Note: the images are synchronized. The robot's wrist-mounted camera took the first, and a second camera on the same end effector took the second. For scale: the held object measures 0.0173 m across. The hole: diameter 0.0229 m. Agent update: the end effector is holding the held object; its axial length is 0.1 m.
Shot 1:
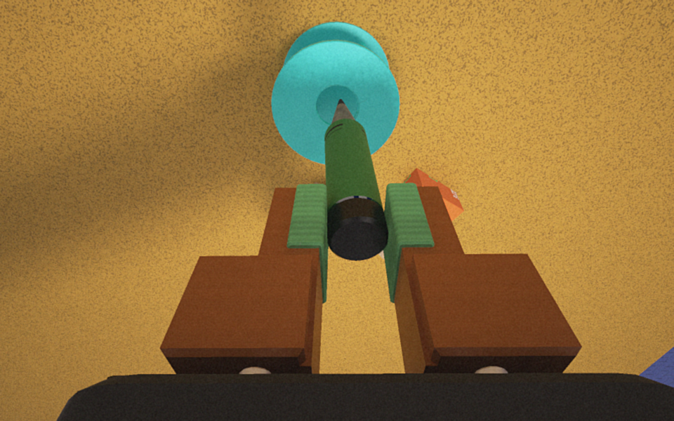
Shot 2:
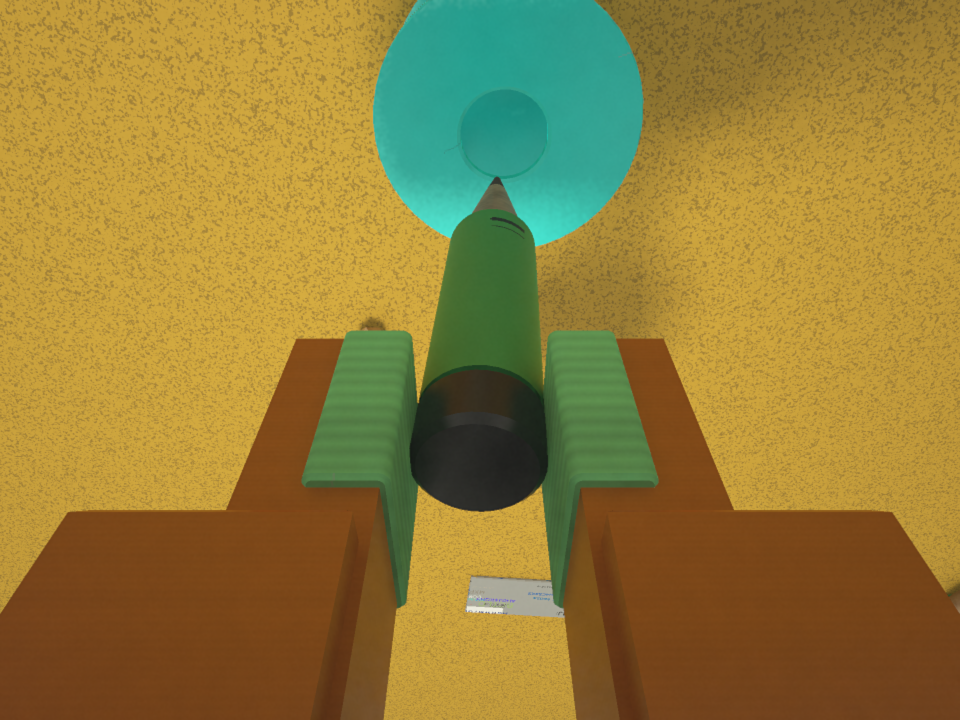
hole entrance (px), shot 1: (337, 107)
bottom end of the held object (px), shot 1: (340, 100)
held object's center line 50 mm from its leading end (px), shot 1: (347, 151)
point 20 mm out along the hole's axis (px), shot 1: (336, 123)
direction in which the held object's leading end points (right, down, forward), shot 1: [-0.04, -0.64, 0.77]
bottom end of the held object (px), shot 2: (497, 179)
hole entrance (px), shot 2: (504, 137)
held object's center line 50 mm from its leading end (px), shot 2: (490, 274)
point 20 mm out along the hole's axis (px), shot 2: (507, 164)
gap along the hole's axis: 1.00 cm
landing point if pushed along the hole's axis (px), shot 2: (496, 165)
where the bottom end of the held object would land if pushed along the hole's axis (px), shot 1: (340, 93)
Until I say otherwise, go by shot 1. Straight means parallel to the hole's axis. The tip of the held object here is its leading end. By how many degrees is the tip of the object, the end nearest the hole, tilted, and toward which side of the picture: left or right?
3° to the left
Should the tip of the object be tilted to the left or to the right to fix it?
The tip should be tilted to the right.
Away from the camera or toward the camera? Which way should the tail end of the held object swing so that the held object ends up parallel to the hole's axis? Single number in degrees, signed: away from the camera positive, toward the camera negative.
-1
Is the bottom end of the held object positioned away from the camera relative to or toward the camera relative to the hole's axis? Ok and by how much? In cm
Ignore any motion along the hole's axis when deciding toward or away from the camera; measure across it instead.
toward, 0.76 cm
